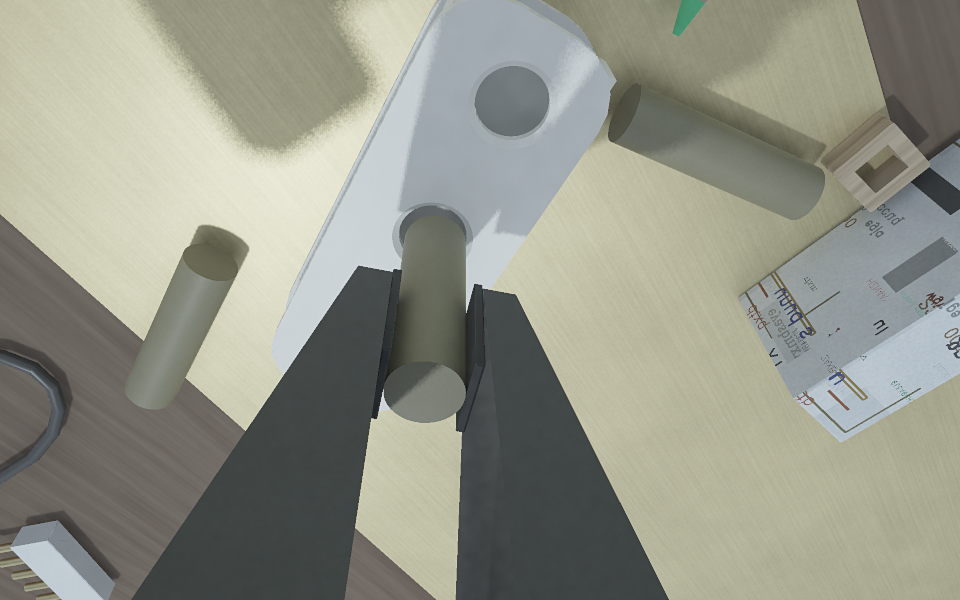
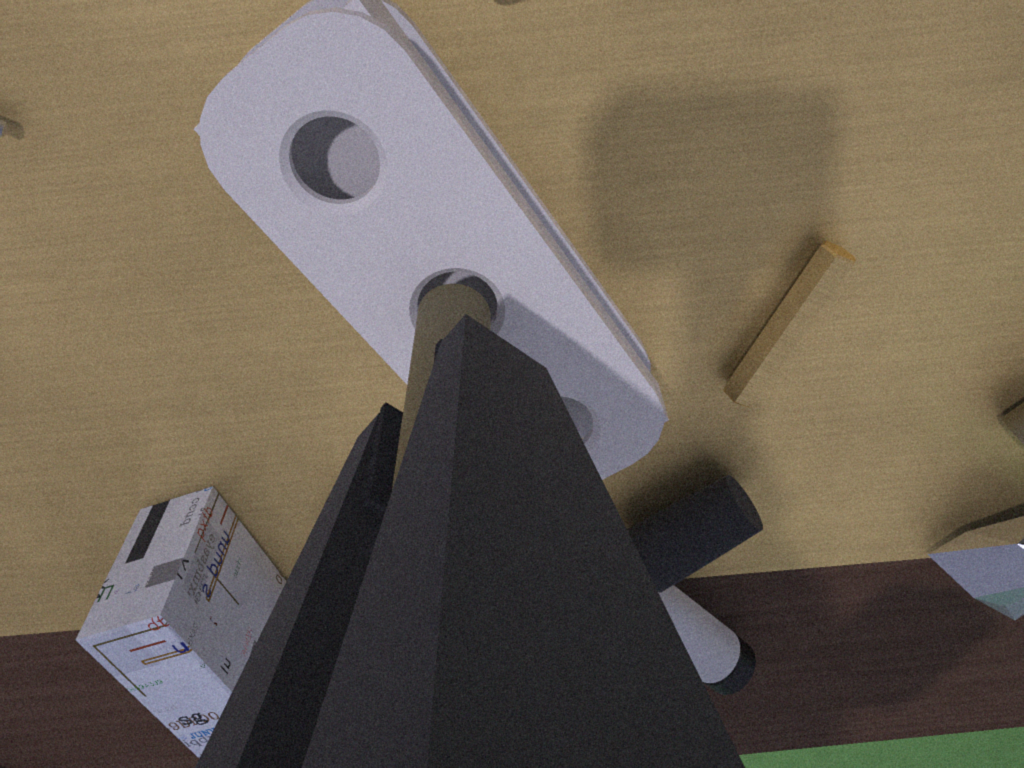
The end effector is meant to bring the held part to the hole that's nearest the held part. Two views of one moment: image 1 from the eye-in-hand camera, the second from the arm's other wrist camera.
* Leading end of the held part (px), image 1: (435, 242)
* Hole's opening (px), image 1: (432, 238)
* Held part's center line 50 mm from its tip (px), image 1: (425, 377)
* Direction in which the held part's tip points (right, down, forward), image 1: [-0.02, -0.57, 0.82]
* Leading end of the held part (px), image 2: (454, 316)
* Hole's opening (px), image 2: (457, 311)
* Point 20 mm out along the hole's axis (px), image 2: (453, 364)
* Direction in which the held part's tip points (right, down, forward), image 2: [-0.02, -0.57, 0.82]
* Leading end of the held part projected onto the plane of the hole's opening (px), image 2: (454, 313)
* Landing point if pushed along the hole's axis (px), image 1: (435, 240)
